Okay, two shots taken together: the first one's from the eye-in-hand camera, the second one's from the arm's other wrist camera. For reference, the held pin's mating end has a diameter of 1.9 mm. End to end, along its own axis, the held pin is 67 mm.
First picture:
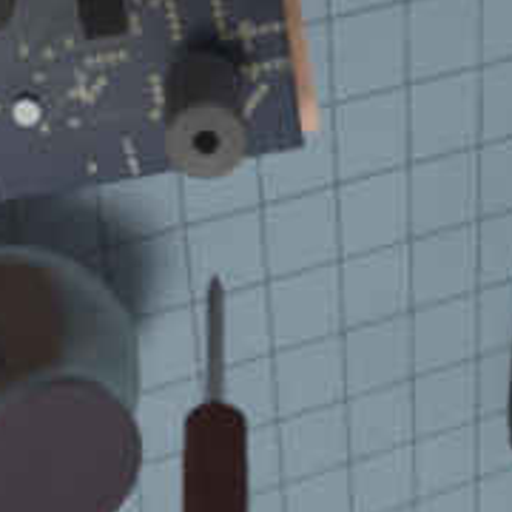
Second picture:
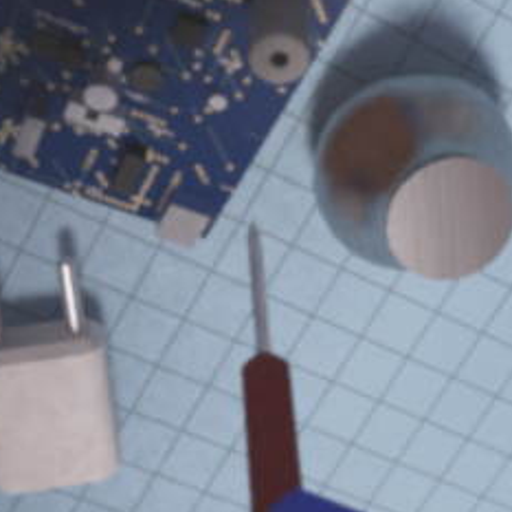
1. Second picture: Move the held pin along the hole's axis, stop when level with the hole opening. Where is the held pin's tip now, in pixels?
[260, 50]
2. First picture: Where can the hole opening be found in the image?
[206, 143]
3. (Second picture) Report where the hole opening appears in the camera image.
[279, 60]
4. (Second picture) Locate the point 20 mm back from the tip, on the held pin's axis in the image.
[263, 350]
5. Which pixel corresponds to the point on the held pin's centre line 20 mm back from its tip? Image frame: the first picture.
[215, 407]
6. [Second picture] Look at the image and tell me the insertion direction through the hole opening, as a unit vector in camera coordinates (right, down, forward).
[0.02, -0.65, 0.76]
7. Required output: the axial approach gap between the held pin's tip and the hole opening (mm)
39
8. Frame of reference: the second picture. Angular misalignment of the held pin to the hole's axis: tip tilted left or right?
Left
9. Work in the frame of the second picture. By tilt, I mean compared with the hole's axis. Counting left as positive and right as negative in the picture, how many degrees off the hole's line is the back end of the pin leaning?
-6°
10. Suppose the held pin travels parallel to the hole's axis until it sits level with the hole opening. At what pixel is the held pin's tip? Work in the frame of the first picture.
[204, 114]
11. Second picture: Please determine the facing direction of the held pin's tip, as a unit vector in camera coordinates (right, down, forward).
[-0.08, -0.73, 0.68]
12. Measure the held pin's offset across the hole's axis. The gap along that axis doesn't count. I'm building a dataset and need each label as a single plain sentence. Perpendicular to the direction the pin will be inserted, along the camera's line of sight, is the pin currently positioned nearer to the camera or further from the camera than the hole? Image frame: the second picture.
It is positioned nearer to the camera.
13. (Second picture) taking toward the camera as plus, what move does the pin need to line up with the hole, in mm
-2 mm
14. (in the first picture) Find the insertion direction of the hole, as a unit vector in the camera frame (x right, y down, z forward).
[-0.05, -0.63, 0.78]
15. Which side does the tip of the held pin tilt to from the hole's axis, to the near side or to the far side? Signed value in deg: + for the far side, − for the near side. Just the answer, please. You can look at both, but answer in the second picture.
-6
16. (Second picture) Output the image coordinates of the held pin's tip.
[252, 219]
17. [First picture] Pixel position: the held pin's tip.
[215, 274]
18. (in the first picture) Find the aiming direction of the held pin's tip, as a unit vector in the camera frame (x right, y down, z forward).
[-0.01, -0.74, 0.68]
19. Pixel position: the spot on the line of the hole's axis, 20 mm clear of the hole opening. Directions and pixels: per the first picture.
[211, 220]
